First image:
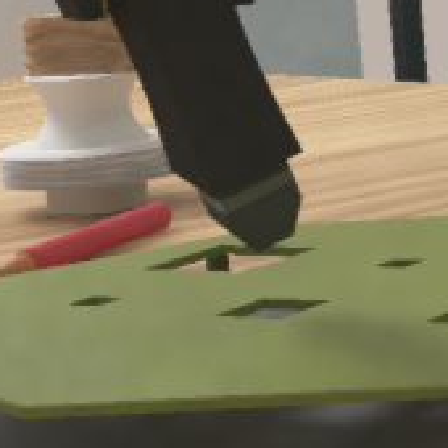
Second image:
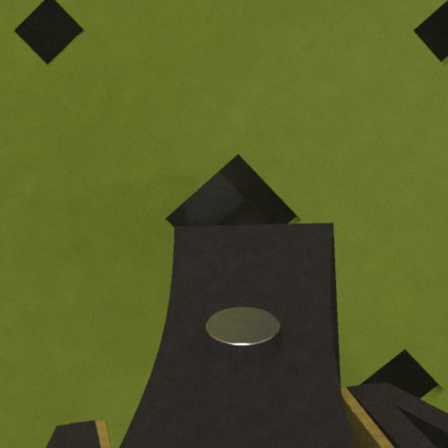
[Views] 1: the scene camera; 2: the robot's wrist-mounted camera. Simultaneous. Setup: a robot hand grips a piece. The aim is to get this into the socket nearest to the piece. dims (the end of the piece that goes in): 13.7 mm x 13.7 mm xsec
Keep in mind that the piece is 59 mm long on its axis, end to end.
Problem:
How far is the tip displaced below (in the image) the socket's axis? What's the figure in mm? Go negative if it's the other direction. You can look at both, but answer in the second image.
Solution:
0.8
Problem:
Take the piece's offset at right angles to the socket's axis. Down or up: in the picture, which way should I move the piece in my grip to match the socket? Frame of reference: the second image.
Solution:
up
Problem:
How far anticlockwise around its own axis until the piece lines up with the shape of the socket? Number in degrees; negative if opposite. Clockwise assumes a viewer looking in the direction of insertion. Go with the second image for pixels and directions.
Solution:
36
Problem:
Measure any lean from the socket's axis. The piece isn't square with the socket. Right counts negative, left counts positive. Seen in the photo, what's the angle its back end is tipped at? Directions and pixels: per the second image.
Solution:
17°
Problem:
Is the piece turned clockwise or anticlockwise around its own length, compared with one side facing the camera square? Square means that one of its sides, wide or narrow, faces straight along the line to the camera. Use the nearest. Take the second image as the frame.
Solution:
anticlockwise
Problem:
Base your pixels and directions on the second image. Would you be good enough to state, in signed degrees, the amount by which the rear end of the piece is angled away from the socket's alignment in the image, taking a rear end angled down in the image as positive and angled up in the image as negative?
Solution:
+8°
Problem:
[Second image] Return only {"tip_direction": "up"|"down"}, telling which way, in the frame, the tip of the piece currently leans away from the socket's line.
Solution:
{"tip_direction": "up"}
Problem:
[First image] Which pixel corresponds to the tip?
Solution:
[269, 240]
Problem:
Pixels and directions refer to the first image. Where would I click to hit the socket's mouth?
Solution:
[272, 308]
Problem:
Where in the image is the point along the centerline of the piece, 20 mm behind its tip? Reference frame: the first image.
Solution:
[227, 140]
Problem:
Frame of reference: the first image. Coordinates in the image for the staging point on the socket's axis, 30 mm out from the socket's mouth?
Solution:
[256, 142]
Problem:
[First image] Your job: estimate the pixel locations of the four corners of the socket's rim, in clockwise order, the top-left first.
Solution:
[213, 315], [263, 298], [330, 300], [280, 318]
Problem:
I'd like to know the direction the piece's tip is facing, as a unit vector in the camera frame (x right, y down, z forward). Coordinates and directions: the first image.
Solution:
[0.31, 0.88, 0.35]
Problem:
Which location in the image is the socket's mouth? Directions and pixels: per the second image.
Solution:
[232, 219]
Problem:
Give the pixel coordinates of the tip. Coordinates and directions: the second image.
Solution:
[261, 252]
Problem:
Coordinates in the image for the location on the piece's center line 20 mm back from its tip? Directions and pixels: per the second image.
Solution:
[257, 330]
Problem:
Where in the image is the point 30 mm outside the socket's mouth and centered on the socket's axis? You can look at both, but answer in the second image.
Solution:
[302, 298]
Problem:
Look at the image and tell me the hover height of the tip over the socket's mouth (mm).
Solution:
12.5 mm
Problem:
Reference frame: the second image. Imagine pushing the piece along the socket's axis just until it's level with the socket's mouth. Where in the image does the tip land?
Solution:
[236, 224]
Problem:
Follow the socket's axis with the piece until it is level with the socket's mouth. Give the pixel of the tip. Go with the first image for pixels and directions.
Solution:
[276, 308]
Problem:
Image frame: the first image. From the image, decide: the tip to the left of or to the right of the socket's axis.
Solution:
right
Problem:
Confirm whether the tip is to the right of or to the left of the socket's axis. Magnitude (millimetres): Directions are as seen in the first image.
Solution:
right, 0.7 mm
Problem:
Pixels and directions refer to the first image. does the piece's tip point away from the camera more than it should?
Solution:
yes
